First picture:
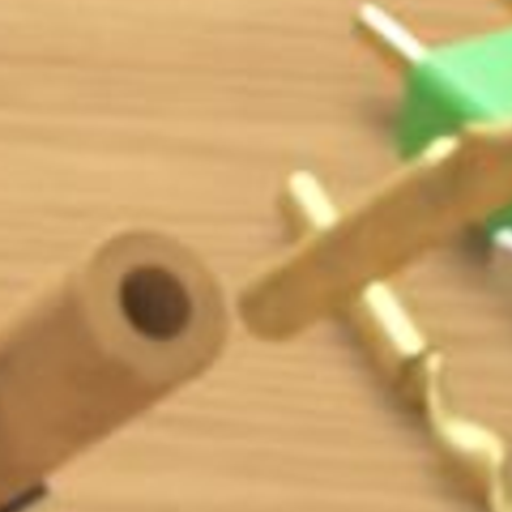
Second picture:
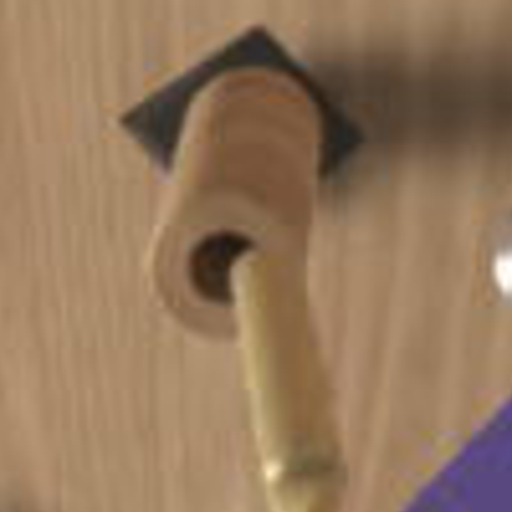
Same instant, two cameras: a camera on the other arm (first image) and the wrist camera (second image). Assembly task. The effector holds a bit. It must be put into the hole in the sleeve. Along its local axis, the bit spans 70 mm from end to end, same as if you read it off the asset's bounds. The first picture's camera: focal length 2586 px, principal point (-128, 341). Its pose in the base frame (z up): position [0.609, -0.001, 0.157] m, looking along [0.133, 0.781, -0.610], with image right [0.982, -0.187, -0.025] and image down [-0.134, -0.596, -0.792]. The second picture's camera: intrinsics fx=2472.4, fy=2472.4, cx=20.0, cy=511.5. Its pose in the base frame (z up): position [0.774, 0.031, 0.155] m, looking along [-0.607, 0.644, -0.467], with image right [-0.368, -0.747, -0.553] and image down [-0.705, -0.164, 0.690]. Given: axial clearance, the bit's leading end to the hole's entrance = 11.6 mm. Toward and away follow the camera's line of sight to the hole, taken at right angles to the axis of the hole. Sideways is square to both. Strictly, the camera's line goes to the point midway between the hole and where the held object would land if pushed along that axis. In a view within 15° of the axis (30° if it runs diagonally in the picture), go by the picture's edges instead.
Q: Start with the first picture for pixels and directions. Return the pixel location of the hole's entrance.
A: (155, 302)

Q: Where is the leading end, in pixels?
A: (269, 308)

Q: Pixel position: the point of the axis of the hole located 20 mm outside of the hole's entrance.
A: (289, 203)

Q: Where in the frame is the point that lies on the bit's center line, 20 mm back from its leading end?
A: (386, 231)

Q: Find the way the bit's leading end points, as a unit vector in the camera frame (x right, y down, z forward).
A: [-0.24, 0.24, 0.94]

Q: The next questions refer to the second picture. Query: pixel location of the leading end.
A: (267, 273)

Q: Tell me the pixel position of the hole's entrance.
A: (225, 268)

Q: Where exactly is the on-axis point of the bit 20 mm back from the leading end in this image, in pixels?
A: (291, 398)

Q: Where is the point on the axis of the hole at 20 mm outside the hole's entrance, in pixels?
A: (208, 354)

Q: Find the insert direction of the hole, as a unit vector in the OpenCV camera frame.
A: [0.14, -0.41, 0.90]

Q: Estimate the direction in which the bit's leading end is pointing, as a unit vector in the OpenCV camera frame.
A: [0.00, -0.53, 0.85]

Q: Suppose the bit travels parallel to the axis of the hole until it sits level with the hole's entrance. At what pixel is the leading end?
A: (274, 227)

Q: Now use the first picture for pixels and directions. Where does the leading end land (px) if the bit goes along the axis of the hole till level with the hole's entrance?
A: (192, 360)

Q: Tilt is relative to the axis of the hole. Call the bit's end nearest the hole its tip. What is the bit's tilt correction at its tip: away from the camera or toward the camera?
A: The tip needs 11° toward the camera.

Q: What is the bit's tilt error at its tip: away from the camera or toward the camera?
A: The tip is off by 11° away from the camera.

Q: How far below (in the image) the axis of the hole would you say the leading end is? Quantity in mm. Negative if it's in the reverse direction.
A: 5.3

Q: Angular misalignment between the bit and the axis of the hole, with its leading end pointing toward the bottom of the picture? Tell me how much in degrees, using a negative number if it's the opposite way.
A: 0

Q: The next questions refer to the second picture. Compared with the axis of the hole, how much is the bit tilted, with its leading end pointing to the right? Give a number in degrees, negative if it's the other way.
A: -9

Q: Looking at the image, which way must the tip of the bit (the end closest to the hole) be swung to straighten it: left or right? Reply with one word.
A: right

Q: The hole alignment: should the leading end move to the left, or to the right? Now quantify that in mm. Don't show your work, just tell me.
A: 3.3 mm left

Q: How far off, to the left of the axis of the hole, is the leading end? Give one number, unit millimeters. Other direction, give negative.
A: -3.3
